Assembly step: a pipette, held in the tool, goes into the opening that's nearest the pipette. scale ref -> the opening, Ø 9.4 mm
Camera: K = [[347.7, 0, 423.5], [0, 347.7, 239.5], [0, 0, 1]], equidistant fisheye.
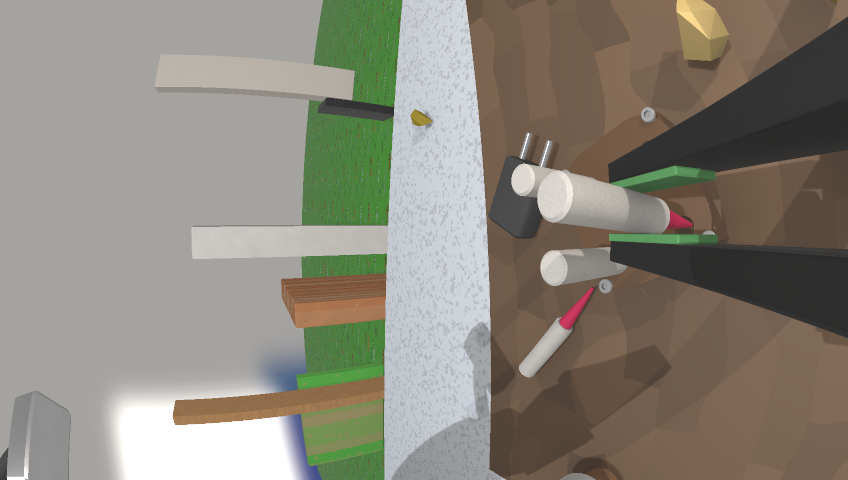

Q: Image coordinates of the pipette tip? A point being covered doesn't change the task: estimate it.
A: (690, 225)

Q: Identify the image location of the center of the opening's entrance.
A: (683, 227)

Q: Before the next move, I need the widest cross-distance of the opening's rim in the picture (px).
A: 23

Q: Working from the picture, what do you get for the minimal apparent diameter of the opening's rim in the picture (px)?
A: 20

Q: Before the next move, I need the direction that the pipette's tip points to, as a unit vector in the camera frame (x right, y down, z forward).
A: [0.93, 0.06, 0.37]

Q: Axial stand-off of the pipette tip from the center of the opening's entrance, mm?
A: 1.7 mm

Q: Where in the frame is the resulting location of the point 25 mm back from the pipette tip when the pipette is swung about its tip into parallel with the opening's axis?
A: (672, 223)

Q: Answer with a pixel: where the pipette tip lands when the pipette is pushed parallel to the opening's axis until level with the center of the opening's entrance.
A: (691, 225)

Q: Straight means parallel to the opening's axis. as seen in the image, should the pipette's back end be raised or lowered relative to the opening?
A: it should be lowered.

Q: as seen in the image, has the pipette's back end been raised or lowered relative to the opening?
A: it's been raised.

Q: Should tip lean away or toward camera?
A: away

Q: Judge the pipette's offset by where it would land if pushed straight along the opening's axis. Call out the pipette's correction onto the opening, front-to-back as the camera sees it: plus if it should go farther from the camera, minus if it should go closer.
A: +3.6 mm

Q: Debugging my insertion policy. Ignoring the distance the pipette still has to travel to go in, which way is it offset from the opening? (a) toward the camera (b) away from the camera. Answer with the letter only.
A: a

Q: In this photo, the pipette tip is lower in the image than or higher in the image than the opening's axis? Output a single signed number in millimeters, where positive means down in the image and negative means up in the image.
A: -1.1

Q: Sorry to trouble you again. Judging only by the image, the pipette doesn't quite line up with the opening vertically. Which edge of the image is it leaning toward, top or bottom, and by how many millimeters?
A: Top, 1.1 mm
